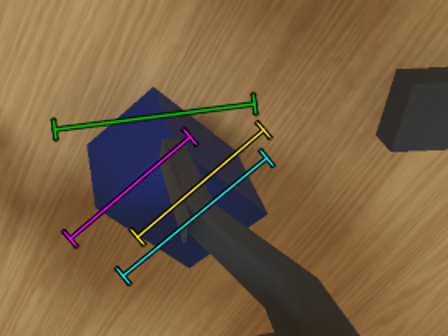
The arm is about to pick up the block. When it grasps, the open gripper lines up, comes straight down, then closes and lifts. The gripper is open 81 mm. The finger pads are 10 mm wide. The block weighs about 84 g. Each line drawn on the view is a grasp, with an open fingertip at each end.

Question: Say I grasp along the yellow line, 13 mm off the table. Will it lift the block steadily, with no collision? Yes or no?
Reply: Yes
